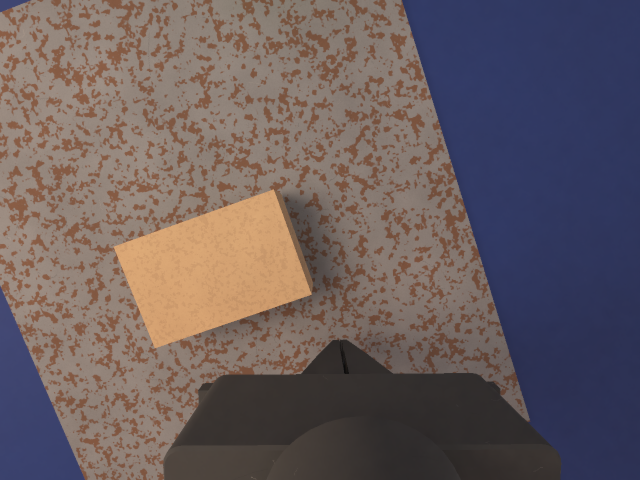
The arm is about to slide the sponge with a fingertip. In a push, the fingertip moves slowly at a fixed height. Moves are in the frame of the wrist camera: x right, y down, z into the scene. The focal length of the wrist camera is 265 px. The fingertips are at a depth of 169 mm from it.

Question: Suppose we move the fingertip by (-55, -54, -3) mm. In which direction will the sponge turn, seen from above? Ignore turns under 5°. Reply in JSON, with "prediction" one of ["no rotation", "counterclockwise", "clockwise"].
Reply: {"prediction": "counterclockwise"}

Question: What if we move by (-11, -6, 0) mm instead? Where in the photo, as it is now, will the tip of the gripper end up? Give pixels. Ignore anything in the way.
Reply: (322, 337)

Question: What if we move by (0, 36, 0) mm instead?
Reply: (339, 402)

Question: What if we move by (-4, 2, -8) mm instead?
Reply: (334, 355)

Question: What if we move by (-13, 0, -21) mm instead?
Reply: (318, 361)
